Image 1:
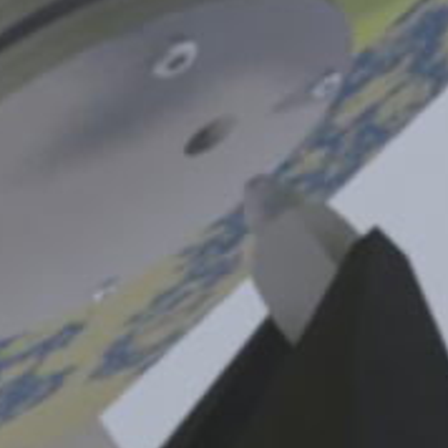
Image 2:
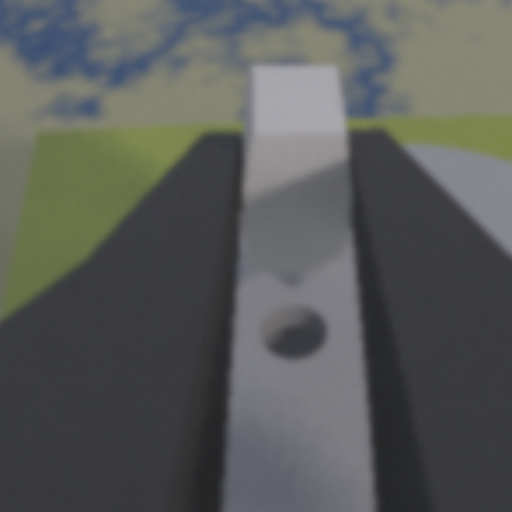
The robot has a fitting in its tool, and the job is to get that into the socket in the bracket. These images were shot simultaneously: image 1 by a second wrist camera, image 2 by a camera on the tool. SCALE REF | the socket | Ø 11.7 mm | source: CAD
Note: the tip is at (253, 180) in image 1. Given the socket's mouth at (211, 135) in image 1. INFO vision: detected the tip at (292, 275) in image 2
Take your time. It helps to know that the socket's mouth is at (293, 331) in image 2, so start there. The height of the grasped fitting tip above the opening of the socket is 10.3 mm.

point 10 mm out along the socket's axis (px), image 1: (242, 180)
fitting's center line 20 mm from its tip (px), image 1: (318, 272)
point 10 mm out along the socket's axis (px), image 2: (293, 295)
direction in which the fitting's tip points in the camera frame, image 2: [0.04, 0.68, 0.73]
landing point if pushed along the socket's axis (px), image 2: (293, 313)
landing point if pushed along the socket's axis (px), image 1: (222, 135)

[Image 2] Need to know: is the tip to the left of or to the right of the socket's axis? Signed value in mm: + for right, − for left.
0.0

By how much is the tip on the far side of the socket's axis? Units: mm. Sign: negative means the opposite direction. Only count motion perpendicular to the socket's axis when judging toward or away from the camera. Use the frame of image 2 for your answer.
3.9

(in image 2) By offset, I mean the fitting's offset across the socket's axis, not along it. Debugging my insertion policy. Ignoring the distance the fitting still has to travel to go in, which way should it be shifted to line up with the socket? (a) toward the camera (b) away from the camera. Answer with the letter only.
a

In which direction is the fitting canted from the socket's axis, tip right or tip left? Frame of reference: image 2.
left

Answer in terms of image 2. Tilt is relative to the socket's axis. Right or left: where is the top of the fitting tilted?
right

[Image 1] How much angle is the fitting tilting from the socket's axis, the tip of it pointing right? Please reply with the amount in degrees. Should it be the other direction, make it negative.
1
